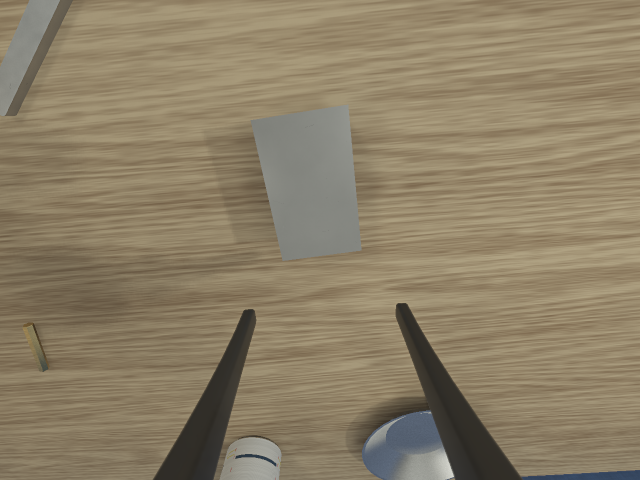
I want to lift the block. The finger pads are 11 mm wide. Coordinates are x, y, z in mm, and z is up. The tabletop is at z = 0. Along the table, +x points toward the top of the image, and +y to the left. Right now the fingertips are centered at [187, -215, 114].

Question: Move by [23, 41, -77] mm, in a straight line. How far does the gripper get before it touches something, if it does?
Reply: About 67 mm

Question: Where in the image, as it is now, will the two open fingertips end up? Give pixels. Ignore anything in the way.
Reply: [218, 223] and [316, 218]

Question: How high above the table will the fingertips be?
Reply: 37 mm
